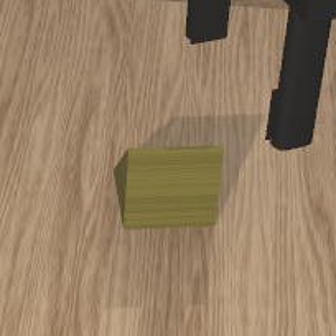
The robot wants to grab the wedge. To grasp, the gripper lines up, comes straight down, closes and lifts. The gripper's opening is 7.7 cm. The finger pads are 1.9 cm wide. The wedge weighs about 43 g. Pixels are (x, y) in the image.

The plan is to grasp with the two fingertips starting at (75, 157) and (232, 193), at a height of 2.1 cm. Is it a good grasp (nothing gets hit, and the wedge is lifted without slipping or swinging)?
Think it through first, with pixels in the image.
Way in: clear.
The fingers overlap it by 2.6 cm from their tips.
Width at the pads: 4.9 cm
Once gripped, the pads press on it about 10° from head-on.
Weight: about 43 g
Center of mass: (167, 181), 0.7 cm horizontally from the middle of where it's gripped
The pads can hold that.
Answer: Yes
